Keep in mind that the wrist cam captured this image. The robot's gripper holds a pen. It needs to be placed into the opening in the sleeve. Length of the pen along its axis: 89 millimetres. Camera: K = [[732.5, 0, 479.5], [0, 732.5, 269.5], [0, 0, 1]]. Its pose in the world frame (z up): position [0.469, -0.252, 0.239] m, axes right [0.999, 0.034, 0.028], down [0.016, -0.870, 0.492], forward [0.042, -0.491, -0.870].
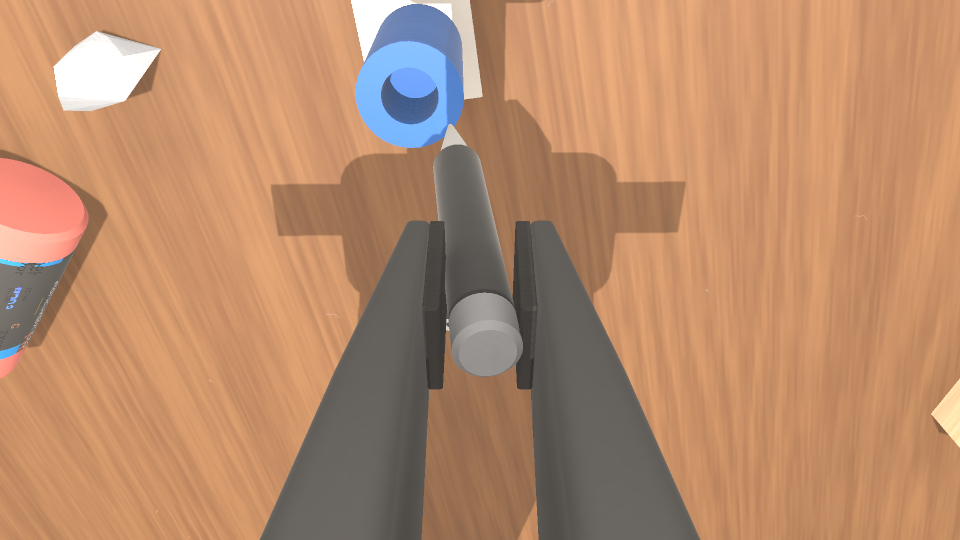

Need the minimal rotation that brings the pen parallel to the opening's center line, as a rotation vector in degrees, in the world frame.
[-3, -4, 0]
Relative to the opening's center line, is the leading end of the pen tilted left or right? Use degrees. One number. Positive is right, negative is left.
-4
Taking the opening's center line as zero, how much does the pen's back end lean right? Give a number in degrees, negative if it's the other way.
4
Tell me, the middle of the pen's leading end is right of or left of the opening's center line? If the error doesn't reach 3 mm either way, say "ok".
Right
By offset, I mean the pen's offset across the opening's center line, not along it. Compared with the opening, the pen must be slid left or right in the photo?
Left
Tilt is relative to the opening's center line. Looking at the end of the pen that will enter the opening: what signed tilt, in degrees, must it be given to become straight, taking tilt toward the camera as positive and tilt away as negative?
-2°
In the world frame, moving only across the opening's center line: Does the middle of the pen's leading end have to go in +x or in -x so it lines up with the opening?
-x
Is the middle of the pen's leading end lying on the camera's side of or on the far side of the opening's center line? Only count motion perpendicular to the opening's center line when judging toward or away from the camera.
Far side
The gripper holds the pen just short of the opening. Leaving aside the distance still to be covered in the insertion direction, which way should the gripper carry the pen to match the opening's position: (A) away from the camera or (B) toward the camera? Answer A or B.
B
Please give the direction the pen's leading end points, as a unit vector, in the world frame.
[-0.07, 0.05, -1.00]
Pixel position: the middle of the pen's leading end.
[450, 125]
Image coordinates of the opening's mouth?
[409, 96]
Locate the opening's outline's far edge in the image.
[407, 124]
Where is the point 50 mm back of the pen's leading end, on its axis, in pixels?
[466, 223]
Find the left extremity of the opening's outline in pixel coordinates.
[381, 92]
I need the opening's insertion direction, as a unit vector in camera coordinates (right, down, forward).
[-0.03, -0.49, 0.87]
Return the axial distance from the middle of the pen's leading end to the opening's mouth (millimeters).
5.2 mm
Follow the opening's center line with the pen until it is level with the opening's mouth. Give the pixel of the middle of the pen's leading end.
[450, 119]
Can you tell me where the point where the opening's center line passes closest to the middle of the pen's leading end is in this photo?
[408, 102]
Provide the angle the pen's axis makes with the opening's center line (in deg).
5 deg
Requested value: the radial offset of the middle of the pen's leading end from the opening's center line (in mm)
11.5 mm
